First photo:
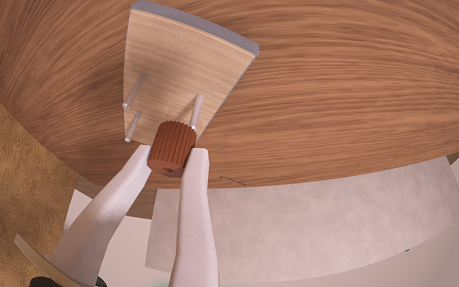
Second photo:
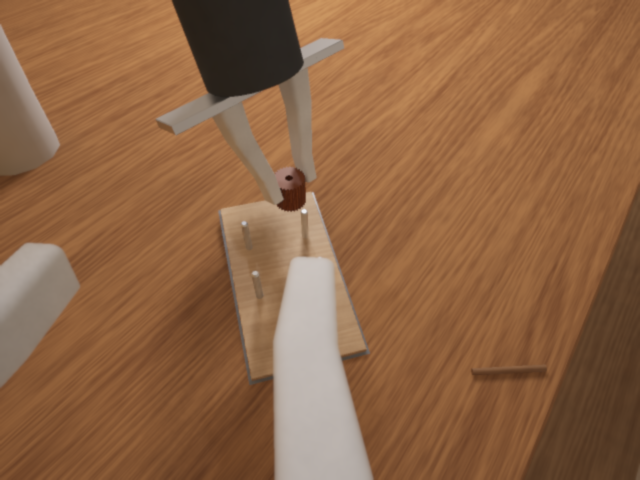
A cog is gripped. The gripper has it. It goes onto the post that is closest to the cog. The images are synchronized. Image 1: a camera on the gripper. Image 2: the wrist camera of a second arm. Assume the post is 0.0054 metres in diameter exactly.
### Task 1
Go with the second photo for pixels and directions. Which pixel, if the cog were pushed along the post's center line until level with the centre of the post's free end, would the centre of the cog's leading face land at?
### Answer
[291, 208]
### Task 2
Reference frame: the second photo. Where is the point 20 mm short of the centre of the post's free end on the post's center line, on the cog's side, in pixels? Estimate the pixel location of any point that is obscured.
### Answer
[303, 192]
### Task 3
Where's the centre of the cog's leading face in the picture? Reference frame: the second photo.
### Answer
[290, 200]
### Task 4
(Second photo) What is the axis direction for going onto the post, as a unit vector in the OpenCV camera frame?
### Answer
[-0.02, 0.60, 0.80]
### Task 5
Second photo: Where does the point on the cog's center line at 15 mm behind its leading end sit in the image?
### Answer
[289, 186]
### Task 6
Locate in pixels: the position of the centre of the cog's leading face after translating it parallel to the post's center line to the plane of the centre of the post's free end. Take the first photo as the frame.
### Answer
[180, 120]
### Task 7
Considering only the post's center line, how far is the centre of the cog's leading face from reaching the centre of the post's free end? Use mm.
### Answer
8.9 mm
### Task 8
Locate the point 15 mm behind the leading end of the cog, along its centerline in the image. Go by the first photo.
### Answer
[171, 155]
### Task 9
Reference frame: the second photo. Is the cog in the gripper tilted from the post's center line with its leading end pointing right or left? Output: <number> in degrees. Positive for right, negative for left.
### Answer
0
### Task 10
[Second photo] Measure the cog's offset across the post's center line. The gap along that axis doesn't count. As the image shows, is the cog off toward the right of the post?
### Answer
No
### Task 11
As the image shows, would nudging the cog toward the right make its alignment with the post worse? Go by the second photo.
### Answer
No
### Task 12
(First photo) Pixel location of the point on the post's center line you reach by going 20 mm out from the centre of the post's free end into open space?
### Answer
[185, 157]
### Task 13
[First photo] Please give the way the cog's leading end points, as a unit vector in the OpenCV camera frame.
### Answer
[0.08, -0.85, 0.53]
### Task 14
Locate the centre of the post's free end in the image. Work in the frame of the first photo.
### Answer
[192, 129]
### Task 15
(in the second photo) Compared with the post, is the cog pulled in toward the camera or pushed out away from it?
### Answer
Pushed out
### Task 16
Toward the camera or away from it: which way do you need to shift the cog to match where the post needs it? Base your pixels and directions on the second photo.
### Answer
Toward
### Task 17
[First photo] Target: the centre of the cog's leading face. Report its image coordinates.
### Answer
[177, 132]
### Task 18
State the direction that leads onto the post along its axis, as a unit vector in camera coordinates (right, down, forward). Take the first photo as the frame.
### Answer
[0.08, -0.85, 0.53]
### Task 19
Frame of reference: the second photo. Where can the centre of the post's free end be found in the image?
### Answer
[304, 211]
